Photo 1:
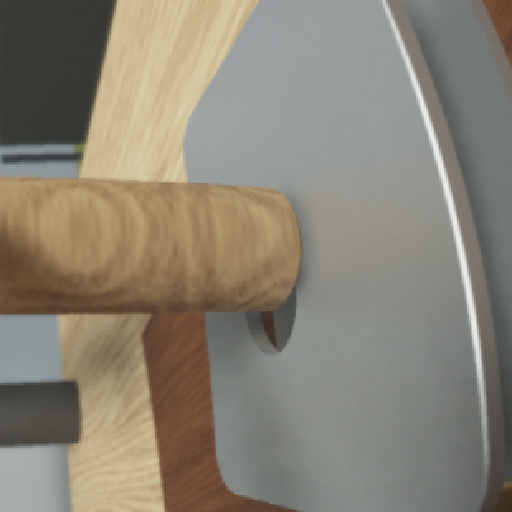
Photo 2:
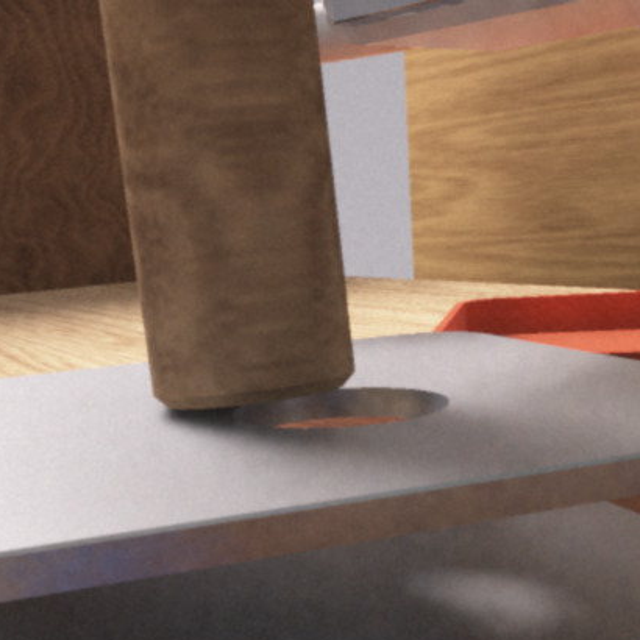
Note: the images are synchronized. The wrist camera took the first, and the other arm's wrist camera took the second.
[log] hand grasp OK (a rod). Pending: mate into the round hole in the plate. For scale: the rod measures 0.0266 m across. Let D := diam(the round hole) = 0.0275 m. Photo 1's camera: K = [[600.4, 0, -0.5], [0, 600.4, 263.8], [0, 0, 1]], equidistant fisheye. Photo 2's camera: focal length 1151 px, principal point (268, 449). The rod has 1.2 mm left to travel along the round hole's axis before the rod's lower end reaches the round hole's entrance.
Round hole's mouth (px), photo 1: (267, 295)
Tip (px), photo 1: (272, 249)
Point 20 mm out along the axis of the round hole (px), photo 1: (186, 300)
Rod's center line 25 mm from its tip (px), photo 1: (168, 247)
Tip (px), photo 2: (255, 395)
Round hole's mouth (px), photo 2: (340, 405)
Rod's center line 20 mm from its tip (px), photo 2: (236, 241)
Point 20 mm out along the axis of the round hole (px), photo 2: (331, 246)
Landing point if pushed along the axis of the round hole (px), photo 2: (256, 404)
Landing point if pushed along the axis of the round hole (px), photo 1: (277, 248)
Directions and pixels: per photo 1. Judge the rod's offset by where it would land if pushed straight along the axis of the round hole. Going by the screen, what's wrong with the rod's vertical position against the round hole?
It's high
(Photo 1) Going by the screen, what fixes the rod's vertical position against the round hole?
Bring it lower
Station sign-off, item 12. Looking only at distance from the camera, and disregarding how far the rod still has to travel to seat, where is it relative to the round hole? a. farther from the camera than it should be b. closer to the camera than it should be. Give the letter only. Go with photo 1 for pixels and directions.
b
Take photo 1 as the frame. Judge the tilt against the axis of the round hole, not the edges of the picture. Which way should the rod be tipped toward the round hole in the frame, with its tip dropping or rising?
rising
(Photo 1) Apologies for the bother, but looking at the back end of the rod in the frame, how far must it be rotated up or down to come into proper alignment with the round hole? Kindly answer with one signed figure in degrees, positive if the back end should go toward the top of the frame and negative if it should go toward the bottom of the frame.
-2°
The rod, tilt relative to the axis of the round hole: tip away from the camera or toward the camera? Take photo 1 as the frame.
Away
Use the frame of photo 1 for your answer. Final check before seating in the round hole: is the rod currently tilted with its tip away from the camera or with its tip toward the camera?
It is tilted with its tip 5° away from the camera.
